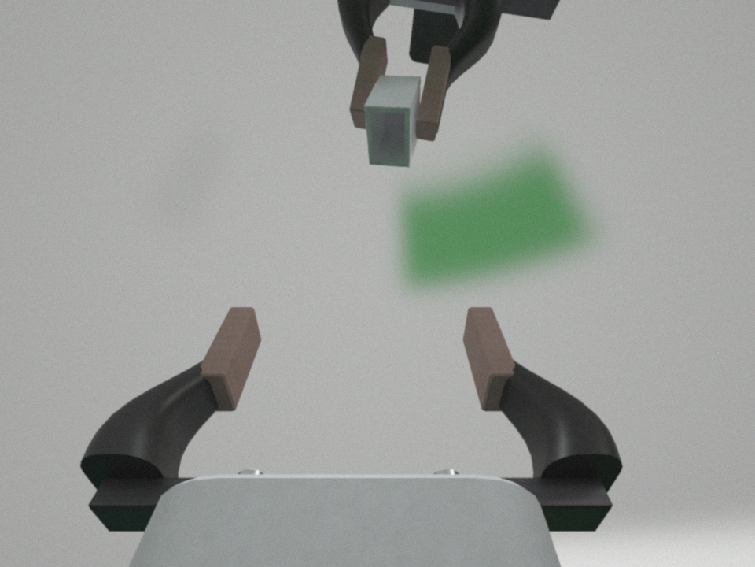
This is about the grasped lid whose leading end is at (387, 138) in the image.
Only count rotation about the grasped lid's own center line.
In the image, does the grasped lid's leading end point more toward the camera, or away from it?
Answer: toward
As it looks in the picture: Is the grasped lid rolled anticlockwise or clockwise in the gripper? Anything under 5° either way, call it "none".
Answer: anticlockwise
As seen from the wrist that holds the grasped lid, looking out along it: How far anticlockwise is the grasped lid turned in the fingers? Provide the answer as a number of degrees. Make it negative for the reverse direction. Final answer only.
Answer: -7
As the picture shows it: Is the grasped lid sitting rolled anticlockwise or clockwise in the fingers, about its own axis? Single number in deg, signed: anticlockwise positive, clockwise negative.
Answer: 7
